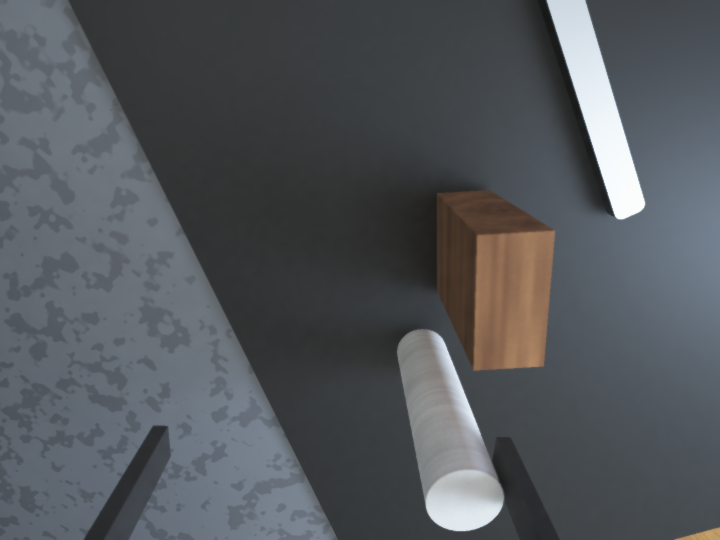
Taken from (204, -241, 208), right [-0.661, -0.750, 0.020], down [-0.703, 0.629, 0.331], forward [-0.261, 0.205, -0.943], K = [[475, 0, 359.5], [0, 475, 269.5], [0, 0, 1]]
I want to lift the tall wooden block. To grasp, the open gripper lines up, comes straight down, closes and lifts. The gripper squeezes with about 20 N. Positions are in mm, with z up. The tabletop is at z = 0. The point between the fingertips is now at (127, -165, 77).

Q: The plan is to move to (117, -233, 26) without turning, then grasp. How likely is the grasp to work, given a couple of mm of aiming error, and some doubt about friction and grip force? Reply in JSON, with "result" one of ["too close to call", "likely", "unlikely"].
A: {"result": "likely"}
